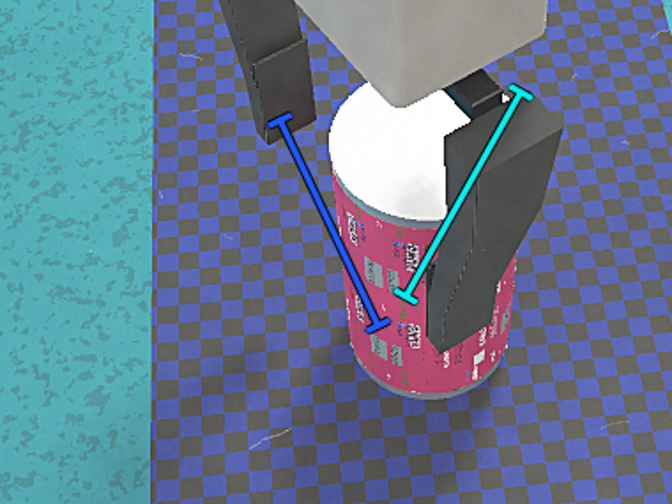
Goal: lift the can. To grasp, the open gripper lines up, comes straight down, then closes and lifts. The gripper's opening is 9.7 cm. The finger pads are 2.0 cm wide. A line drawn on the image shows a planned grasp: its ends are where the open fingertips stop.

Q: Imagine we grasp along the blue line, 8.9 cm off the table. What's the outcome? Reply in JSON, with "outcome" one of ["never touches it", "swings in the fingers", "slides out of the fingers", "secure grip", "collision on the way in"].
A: {"outcome": "slides out of the fingers"}
